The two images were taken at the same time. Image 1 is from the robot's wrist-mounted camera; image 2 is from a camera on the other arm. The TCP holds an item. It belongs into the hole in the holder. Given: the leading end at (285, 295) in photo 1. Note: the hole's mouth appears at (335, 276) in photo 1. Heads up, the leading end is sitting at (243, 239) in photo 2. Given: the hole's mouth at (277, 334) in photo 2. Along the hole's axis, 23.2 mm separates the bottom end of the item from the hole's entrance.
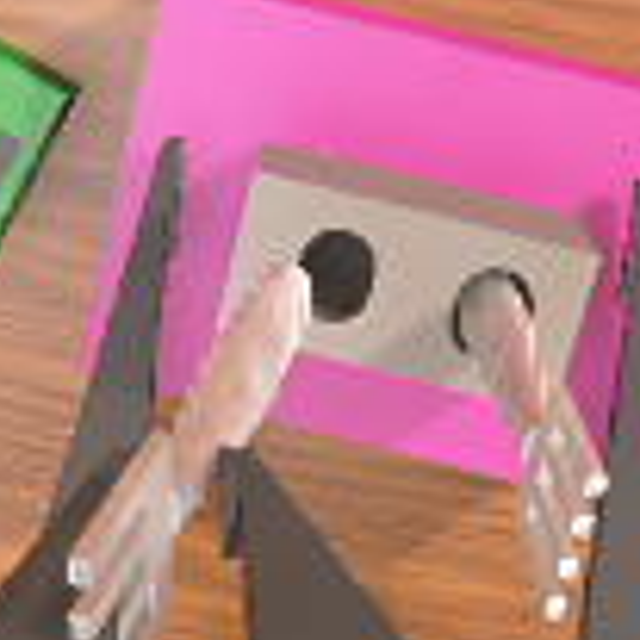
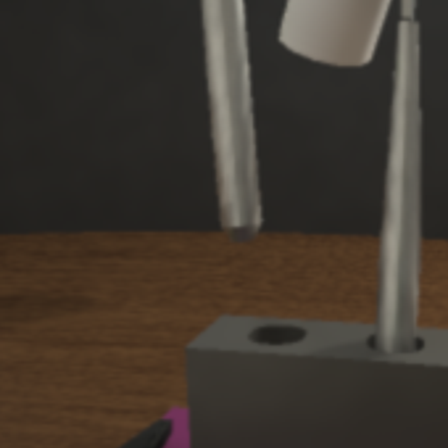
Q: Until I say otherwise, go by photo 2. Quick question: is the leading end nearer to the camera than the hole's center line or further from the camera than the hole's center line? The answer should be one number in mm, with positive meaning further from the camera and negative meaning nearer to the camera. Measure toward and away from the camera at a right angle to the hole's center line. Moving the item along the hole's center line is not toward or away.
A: 2
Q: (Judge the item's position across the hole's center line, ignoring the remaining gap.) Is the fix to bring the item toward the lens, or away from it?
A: Toward the lens, 2 mm.
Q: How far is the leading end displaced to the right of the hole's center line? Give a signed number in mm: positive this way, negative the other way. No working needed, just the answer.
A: -8
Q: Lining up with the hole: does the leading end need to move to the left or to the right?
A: right
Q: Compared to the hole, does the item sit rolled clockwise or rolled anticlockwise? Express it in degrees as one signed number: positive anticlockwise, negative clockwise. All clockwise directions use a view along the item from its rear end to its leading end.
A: 13
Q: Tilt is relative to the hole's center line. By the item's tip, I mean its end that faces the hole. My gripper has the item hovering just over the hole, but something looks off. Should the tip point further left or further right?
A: Further left.
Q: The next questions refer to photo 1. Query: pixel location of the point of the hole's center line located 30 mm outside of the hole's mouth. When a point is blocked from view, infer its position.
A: (334, 316)
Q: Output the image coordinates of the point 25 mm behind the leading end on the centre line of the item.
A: (265, 329)
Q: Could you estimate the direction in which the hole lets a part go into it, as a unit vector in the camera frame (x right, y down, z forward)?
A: [0.10, -0.28, 0.95]
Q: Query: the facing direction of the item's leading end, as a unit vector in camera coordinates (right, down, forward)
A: [0.19, -0.26, 0.95]
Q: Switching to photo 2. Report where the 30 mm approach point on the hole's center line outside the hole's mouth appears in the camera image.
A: (278, 212)
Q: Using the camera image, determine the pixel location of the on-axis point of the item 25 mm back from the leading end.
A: (233, 136)
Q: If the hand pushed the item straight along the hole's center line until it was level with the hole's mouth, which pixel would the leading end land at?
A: (243, 332)
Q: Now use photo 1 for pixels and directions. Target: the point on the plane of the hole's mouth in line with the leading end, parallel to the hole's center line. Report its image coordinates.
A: (288, 266)
